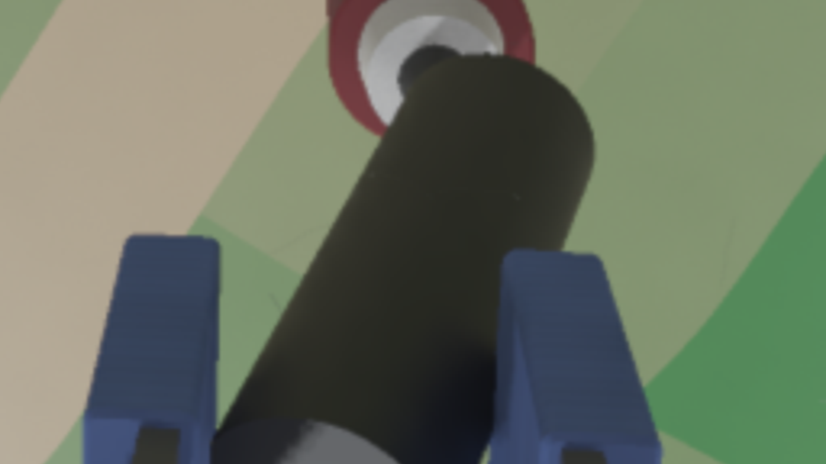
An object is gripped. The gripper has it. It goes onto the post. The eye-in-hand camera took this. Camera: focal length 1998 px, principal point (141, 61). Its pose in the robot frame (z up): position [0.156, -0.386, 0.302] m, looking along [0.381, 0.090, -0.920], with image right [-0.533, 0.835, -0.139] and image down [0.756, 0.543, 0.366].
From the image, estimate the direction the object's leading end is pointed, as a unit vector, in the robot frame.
[-0.24, 0.13, -0.96]
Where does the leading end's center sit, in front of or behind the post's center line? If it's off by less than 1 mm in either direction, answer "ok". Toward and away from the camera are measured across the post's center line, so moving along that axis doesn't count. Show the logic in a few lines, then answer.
Leading end at (495, 139), post at (437, 97)
Gap along the axis ≈ 10.7 mm
Pushed straight on, it lands at (487, 102)
Its miss has a component of 13.8 px away from the viewer
Scale that way ≈ 9.23 px/mm
Offset = 13.8 / 9.23 = 1.5 mm
Final answer: behind
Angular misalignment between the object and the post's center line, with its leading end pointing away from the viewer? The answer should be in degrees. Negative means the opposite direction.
-7
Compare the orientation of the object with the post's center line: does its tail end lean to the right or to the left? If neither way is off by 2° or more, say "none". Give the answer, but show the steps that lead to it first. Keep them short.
Leading end at (495, 139)
50 mm back along its center line: (344, 460)
If it were straight, that would be at (551, 380)
The difference has a component of 220.5 px to the left
At about 13.43 px/mm, that's 220.5 / 13.43 = 16.4 mm
Its tail end leans asin(16.4 / 50) = 19° that way, so its leading end points to the right
Final answer: left
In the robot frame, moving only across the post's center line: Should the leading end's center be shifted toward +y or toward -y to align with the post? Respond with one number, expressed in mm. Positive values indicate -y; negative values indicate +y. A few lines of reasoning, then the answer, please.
Move to the right ≈ -4.8 mm, along [-0.72, 0.69, -0.06]
Move away from the viewer ≈ -1.5 mm, along [0.69, 0.72, 0.04]
y: -4.8 × 0.69 + -1.5 × 0.72 = -4.4 mm
Final answer: 4.4
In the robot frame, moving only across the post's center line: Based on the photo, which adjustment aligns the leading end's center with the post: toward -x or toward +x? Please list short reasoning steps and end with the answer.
Move to the right ≈ -4.8 mm, along [-0.72, 0.69, -0.06]
Move away from the viewer ≈ -1.5 mm, along [0.69, 0.72, 0.04]
x: -4.8 × -0.72 + -1.5 × 0.69 = 2.4 mm
Final answer: +x
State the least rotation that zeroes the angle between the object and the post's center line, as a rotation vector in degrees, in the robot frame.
[-9, -18, 0]
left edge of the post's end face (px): (415, 101)
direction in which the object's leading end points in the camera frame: [0.37, -0.46, 0.80]
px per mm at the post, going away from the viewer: 9.2
